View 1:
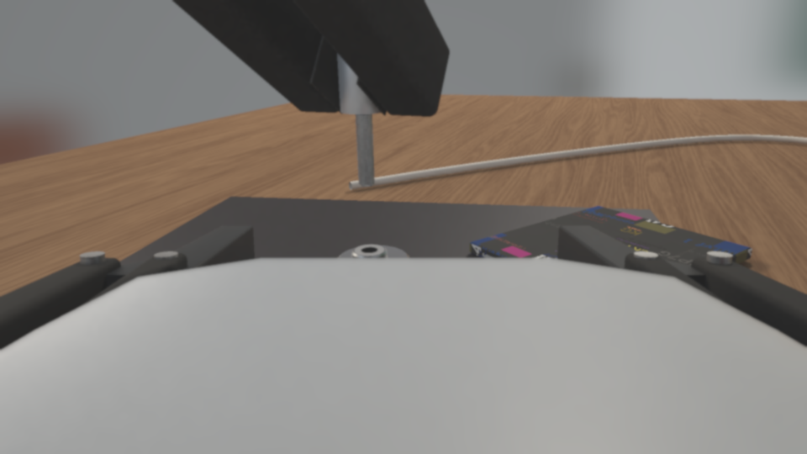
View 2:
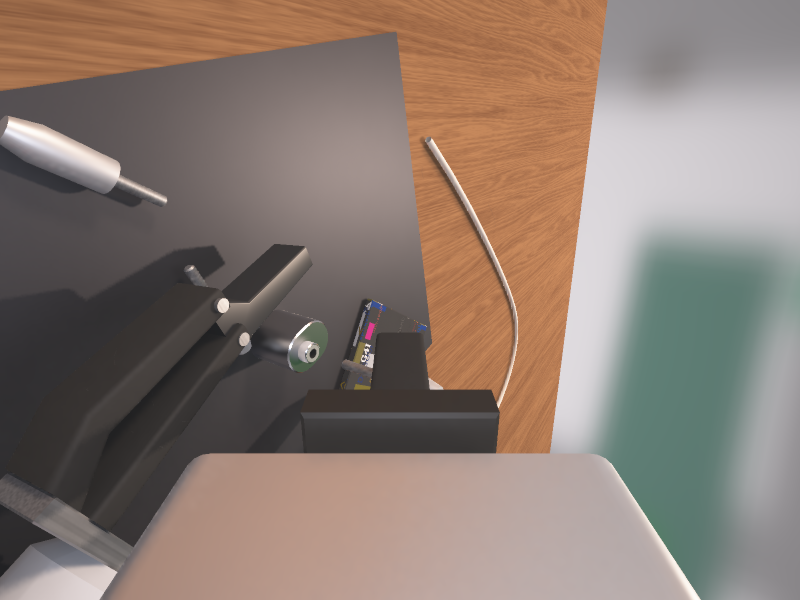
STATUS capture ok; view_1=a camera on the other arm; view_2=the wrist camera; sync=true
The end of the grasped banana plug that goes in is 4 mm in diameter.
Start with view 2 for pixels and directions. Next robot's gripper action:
It's lined up and straight, so push it straight in.
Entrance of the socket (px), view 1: (369, 250)
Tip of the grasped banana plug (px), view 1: (366, 185)
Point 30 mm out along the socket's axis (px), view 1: (364, 133)
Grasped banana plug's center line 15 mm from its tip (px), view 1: (364, 124)
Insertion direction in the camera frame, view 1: [0.02, 0.95, 0.32]
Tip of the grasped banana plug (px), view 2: (343, 363)
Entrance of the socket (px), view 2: (313, 353)
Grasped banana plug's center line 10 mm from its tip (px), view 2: (363, 370)
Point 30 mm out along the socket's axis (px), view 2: (368, 372)
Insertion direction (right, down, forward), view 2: [-0.84, -0.19, 0.52]
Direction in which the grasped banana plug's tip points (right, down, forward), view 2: [-0.84, -0.19, 0.51]
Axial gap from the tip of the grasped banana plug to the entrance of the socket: 17.1 mm
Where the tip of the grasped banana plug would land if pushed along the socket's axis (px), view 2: (313, 353)
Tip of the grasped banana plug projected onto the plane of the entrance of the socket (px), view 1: (369, 250)
